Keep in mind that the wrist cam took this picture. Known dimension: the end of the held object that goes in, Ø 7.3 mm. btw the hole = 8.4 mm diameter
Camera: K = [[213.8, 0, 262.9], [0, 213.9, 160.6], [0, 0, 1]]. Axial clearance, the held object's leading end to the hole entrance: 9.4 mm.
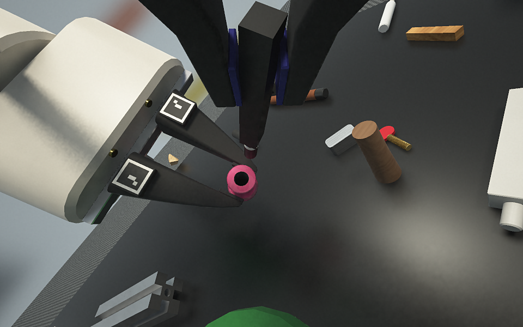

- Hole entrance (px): [241, 178]
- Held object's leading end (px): [250, 153]
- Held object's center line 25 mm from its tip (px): [252, 130]
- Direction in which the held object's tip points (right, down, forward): [-0.10, 0.37, 0.92]
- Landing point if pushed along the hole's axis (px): [250, 158]
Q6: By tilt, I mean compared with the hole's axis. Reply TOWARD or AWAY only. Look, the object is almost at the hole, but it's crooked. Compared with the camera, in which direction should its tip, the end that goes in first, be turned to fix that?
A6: AWAY
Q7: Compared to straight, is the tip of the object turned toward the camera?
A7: Yes
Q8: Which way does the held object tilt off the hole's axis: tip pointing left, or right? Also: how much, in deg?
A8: 3° left
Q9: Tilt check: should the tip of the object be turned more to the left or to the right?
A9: right
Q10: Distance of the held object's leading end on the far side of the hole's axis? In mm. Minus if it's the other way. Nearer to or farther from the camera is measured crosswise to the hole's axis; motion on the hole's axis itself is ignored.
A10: 12
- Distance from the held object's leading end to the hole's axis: 13 mm
